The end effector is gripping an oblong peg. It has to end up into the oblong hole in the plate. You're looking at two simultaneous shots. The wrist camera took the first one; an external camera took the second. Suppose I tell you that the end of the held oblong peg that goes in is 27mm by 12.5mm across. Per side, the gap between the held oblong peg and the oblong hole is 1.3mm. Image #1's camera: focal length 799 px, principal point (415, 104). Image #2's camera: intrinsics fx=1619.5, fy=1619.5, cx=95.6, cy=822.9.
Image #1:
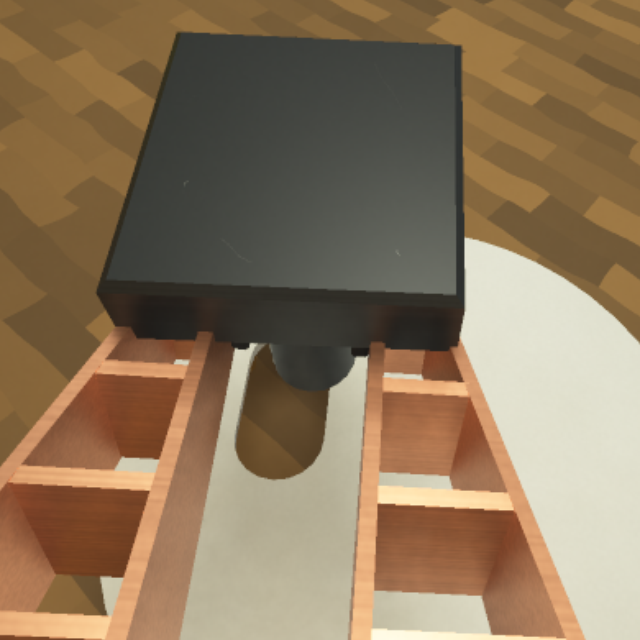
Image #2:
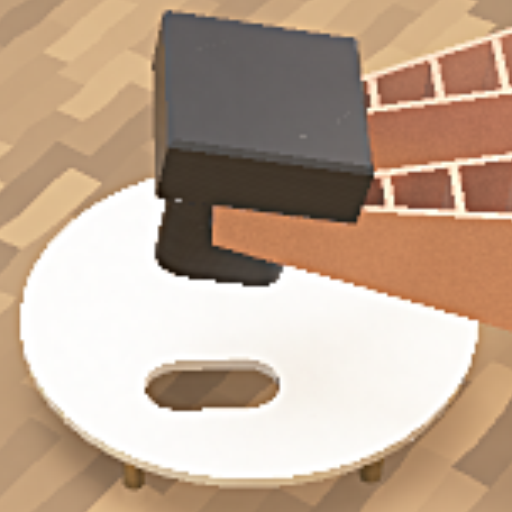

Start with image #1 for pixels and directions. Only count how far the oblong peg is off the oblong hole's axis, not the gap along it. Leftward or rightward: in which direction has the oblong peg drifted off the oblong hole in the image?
Rightward
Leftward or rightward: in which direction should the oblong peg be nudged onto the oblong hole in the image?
Leftward
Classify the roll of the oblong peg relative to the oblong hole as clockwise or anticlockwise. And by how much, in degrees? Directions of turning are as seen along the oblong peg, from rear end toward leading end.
0°
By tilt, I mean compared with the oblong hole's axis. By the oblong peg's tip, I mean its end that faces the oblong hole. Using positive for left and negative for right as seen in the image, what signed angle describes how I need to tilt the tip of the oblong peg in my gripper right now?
4°
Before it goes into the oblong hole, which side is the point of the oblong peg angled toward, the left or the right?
It's angled toward the right.
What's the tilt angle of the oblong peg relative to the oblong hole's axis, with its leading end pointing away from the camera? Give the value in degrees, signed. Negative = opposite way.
11
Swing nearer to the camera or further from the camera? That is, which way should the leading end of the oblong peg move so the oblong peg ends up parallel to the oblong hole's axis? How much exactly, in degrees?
11° nearer
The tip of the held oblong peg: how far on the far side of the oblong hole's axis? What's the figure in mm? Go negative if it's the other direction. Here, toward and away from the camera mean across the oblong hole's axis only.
-1.6
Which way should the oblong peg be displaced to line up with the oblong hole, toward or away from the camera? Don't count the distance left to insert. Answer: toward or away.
away
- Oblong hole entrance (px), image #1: (285, 397)
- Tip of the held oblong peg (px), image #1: (320, 305)
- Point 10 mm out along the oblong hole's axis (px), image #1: (285, 365)
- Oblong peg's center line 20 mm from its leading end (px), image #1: (312, 239)
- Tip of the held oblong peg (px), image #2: (218, 260)
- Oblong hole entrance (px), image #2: (211, 384)
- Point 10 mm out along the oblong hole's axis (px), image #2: (212, 349)
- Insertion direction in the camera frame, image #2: [0.04, 0.52, 0.85]
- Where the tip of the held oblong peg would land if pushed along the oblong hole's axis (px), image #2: (214, 365)
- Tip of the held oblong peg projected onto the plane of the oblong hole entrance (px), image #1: (317, 403)
